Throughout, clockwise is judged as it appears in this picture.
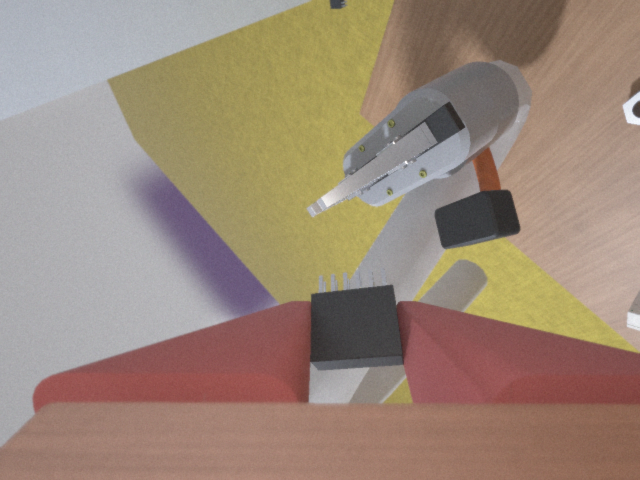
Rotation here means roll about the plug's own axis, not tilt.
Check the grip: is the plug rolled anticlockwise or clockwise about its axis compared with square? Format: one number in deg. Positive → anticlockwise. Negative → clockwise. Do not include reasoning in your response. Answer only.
+14
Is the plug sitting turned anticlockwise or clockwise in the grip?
anticlockwise
